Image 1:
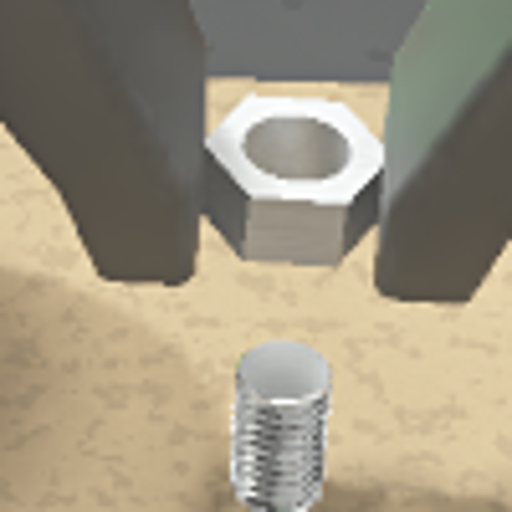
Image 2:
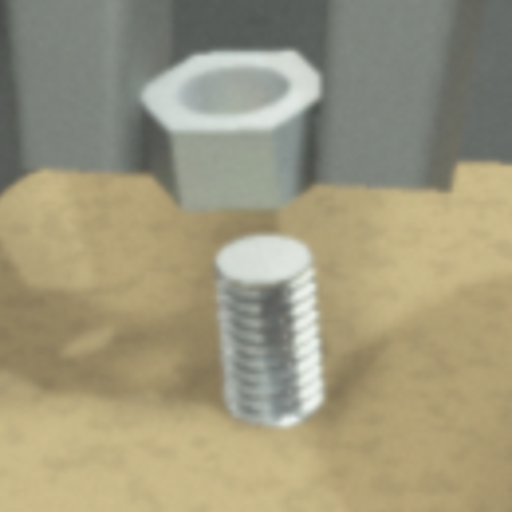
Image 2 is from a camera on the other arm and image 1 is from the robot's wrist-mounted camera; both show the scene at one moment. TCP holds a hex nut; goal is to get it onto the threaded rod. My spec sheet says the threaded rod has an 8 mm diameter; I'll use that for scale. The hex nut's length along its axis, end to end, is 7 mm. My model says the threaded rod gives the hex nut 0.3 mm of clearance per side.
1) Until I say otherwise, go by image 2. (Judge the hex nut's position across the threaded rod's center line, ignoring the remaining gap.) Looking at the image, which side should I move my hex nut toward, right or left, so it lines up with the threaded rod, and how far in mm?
Right, 0.9 mm
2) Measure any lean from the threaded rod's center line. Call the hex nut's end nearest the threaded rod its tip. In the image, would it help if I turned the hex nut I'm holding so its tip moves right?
No
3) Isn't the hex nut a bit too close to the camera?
Yes
